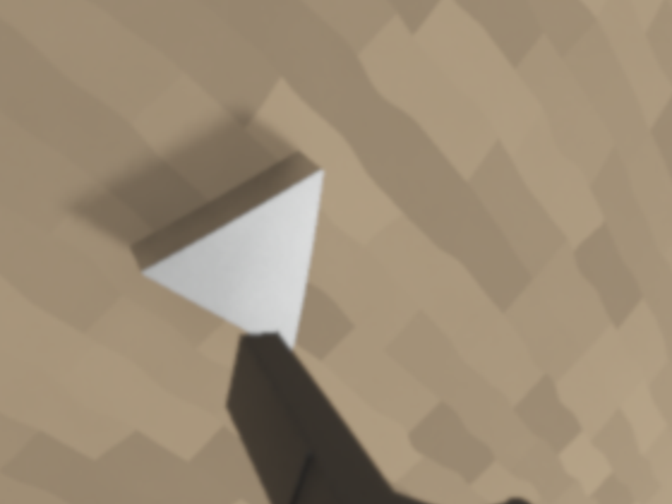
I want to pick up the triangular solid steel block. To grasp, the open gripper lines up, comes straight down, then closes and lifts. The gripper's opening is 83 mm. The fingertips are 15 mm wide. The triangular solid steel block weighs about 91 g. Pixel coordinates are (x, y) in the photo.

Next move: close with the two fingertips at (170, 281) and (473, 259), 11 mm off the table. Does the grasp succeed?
No
